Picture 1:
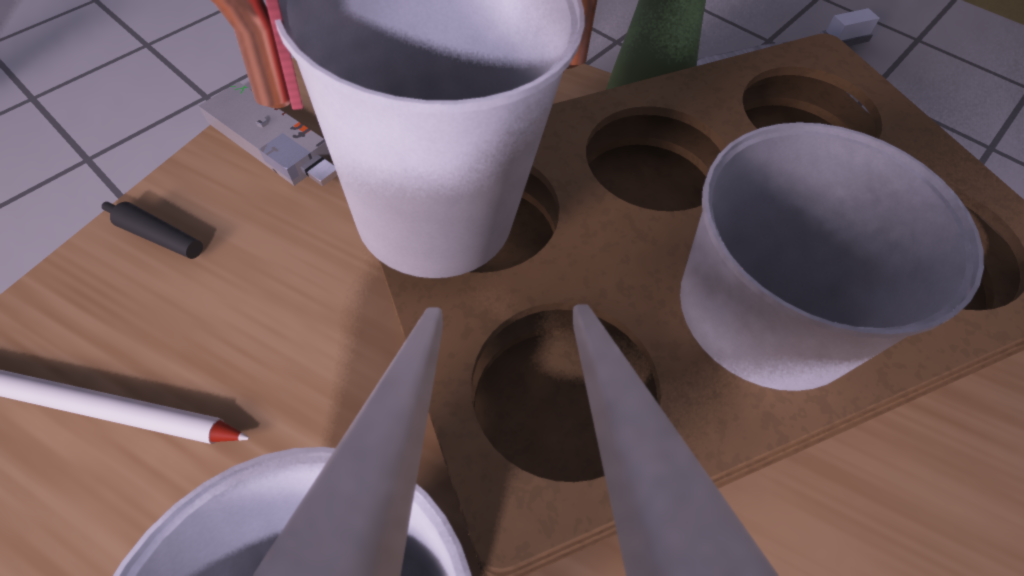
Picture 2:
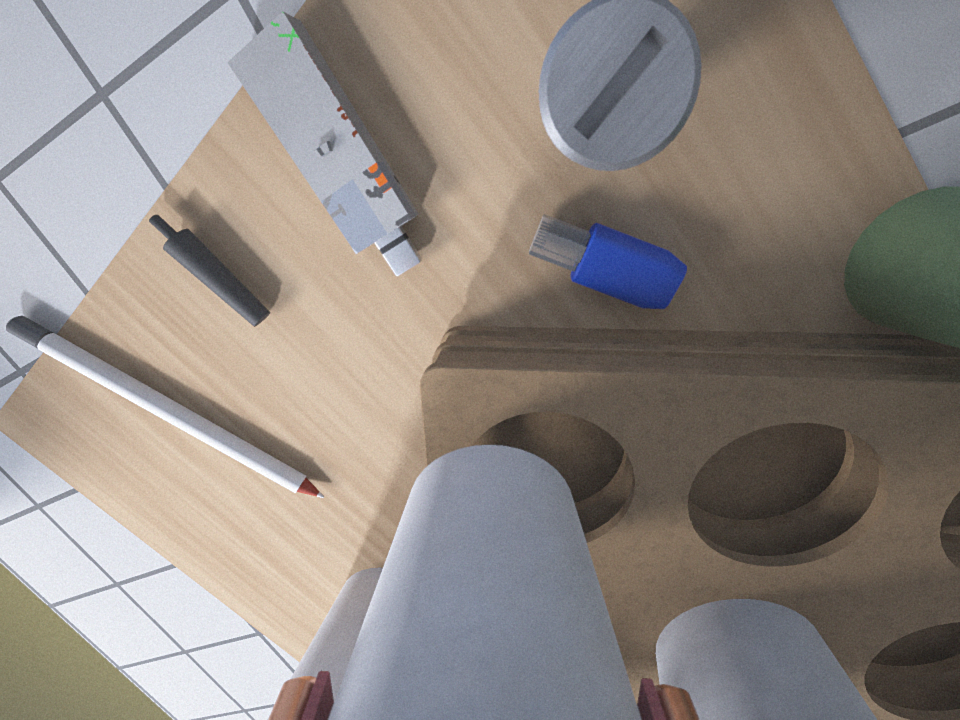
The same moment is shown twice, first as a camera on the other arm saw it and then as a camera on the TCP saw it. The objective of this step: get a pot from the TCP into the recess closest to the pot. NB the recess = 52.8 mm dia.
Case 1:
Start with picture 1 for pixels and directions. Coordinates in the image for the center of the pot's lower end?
[435, 211]

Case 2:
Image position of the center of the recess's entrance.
[481, 207]

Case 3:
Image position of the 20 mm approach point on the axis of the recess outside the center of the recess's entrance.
[479, 166]

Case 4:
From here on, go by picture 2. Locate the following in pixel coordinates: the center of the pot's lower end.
[490, 509]

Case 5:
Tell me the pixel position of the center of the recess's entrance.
[546, 485]

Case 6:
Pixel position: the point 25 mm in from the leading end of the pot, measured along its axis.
[489, 584]

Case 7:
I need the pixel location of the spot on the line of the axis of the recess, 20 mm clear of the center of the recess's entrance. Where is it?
[546, 533]

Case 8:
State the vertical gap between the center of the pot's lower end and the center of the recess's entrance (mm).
8.9

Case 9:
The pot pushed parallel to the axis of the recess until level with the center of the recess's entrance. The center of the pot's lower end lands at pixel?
[493, 490]

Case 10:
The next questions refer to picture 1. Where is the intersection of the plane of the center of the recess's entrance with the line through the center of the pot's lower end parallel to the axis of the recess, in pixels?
[438, 229]

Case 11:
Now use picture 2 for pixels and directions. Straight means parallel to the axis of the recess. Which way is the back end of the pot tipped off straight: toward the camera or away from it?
The back end is tipped away from the camera.

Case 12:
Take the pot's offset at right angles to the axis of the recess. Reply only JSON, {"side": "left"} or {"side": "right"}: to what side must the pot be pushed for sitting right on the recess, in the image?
{"side": "right"}

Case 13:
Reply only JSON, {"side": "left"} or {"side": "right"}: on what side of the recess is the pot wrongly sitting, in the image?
{"side": "left"}

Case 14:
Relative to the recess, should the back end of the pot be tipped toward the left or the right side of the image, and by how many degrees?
Toward the left side, 5 degrees

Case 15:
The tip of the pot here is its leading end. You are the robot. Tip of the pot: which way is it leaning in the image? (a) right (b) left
b

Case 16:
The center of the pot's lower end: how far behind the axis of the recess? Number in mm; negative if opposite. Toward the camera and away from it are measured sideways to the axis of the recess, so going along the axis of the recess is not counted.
4.1

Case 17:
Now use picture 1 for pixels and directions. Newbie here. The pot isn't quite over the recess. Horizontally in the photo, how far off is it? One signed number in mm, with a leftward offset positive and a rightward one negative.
+15.2 mm

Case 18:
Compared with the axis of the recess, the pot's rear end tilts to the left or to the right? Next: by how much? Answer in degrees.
6 deg right

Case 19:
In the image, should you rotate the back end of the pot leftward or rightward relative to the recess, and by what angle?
Leftward, 6°
